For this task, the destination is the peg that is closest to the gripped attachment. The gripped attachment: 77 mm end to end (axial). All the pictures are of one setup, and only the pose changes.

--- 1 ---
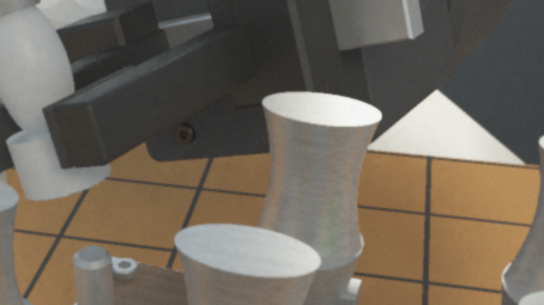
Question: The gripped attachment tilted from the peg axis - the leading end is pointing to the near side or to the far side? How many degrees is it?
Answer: 17 deg to the near side

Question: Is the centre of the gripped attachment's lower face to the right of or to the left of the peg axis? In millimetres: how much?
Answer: 3.2 mm left

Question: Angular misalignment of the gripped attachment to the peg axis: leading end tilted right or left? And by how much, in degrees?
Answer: 13 deg right
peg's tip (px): (92, 253)

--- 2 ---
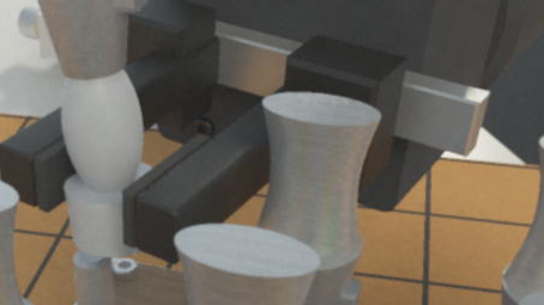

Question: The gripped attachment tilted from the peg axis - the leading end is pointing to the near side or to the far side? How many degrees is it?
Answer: 4 deg to the near side

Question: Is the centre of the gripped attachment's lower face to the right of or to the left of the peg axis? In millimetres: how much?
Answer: 5.0 mm right

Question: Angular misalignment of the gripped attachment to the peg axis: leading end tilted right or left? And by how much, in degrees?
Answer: 5 deg right
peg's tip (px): (92, 253)
